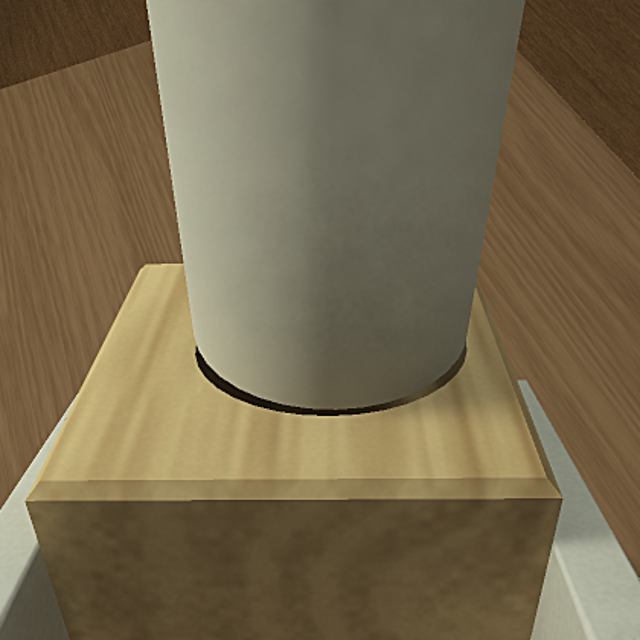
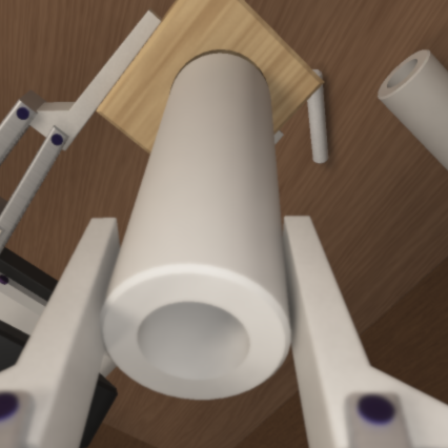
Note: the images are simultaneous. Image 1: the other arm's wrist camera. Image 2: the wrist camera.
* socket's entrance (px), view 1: (329, 341)
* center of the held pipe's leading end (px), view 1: (329, 318)
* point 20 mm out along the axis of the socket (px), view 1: (328, 193)
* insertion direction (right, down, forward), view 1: [0.03, 0.80, 0.60]
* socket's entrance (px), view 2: (219, 103)
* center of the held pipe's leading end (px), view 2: (219, 106)
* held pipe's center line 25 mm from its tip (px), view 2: (216, 136)
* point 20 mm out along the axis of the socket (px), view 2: (222, 119)
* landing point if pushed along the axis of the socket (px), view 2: (219, 103)
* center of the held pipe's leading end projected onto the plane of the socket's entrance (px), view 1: (330, 341)

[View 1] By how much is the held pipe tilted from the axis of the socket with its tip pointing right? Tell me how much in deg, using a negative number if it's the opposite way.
-1

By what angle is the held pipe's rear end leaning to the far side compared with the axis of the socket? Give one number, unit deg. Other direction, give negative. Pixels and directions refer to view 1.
-9

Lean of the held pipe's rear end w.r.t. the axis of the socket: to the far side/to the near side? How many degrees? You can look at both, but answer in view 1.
near side, 9°
